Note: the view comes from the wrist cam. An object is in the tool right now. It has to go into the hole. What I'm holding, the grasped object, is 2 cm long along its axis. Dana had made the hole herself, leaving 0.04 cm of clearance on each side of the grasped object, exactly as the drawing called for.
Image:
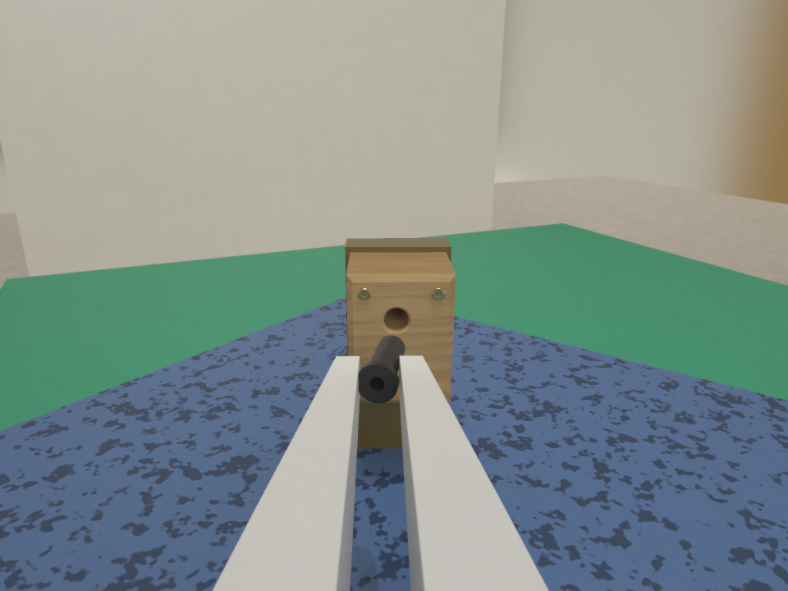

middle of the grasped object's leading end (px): [391, 348]
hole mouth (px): [396, 320]
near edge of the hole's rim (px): [395, 309]
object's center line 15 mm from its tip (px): [381, 373]
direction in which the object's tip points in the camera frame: [0.16, -0.31, 0.94]
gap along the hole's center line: 32 mm
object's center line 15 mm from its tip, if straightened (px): [393, 374]
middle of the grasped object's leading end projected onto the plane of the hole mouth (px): [389, 305]

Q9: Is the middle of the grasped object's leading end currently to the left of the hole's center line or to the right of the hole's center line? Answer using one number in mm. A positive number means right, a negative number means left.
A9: -2

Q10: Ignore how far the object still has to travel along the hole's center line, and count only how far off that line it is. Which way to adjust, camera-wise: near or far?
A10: Far.

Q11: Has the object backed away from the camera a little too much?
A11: No

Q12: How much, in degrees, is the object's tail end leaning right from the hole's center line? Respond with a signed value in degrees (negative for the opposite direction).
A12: -10
